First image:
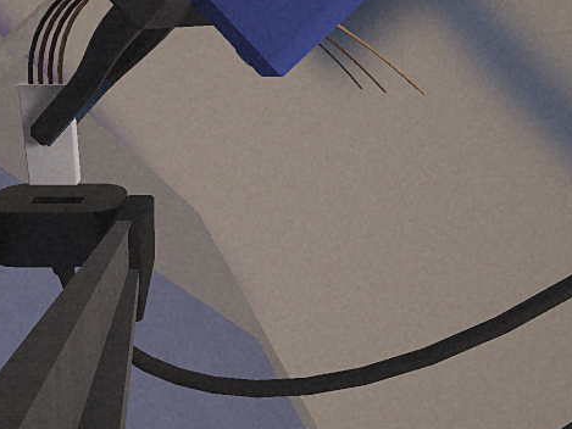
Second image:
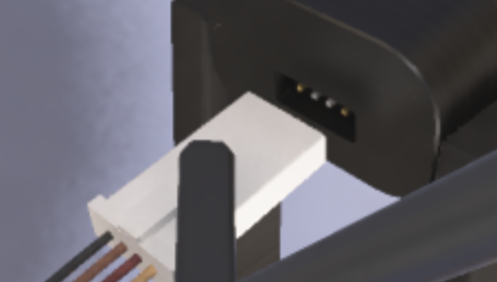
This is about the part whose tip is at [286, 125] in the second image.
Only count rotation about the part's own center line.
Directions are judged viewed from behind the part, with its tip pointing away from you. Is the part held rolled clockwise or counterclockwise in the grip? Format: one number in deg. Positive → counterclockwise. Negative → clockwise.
10
